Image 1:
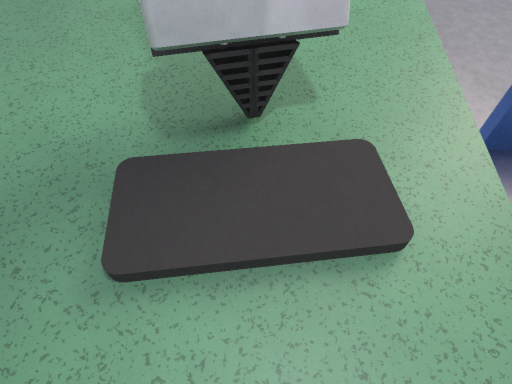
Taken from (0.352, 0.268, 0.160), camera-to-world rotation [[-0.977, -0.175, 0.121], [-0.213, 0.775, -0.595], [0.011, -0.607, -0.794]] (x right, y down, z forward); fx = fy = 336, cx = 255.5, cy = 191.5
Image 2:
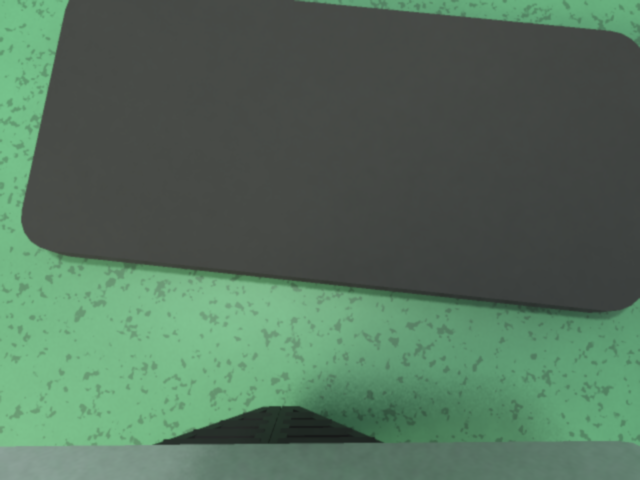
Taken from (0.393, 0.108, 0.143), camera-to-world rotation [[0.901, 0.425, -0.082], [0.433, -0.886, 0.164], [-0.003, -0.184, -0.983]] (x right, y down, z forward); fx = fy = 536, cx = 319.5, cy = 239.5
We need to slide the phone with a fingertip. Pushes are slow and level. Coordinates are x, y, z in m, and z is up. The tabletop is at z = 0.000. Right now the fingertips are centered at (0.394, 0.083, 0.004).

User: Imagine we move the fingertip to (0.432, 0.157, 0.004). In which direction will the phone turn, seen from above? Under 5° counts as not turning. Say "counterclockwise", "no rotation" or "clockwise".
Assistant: counterclockwise
